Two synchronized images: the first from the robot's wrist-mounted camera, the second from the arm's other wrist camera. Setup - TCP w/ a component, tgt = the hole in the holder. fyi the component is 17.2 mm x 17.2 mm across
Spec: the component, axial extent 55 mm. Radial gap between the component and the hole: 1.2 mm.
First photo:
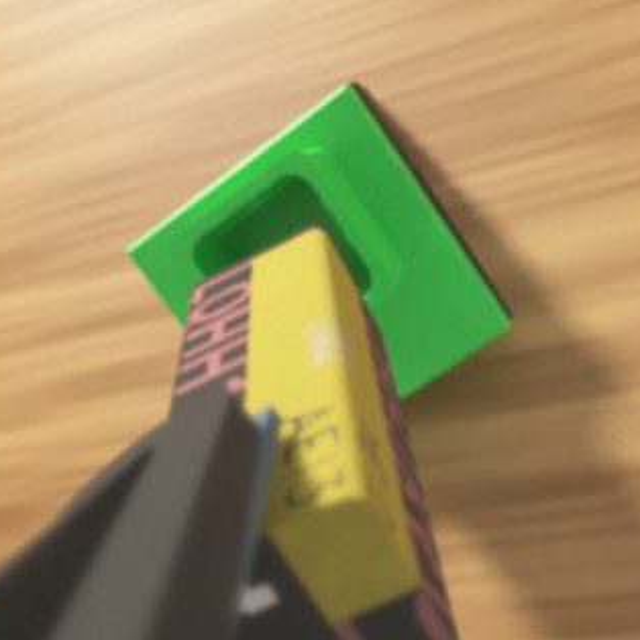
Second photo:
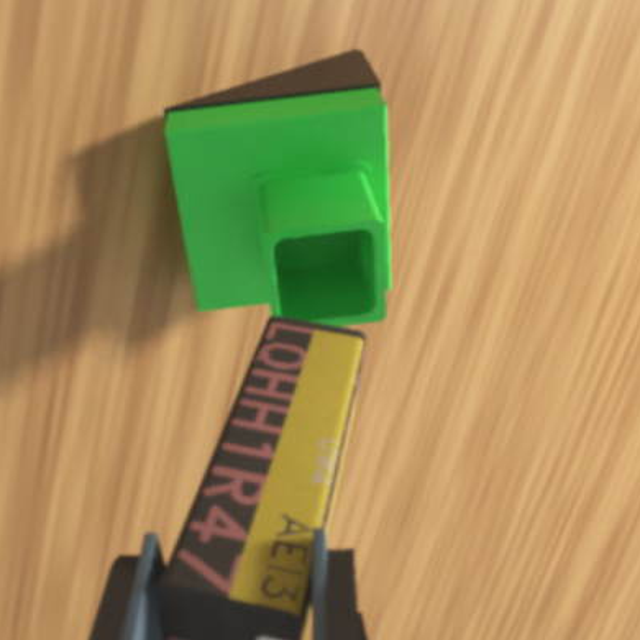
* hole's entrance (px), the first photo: x=280, y=267
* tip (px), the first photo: x=289, y=316
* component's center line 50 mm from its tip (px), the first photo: x=301, y=586
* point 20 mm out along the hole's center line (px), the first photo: x=252, y=287
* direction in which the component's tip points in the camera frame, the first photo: [-0.07, -0.47, 0.88]
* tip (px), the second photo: x=312, y=362
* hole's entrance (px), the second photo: x=326, y=278
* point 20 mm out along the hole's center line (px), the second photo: x=338, y=335
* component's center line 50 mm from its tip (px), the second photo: x=238, y=603
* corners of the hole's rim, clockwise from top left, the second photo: x=272, y=241, x=373, y=229, x=376, y=314, x=281, y=325
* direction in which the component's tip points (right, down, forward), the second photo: [0.23, -0.55, 0.80]
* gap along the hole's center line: 23.8 mm
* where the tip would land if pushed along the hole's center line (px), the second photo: x=301, y=292
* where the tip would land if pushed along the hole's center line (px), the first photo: x=316, y=288

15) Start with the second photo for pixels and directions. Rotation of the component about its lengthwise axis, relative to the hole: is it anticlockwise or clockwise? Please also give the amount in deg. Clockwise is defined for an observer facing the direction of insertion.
clockwise, 9°

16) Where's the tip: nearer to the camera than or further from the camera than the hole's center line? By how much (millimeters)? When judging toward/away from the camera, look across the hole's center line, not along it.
further, 2.0 mm

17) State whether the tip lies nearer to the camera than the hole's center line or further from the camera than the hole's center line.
further

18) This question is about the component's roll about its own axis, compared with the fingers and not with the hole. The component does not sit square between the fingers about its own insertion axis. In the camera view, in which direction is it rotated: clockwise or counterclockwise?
Clockwise

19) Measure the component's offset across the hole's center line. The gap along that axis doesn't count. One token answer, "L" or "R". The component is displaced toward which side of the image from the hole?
L

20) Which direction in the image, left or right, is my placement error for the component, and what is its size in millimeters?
Left, 5.4 mm

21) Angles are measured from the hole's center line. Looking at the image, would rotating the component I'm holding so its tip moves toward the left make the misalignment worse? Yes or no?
No

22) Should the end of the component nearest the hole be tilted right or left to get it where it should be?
left

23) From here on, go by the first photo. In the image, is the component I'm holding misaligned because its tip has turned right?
No
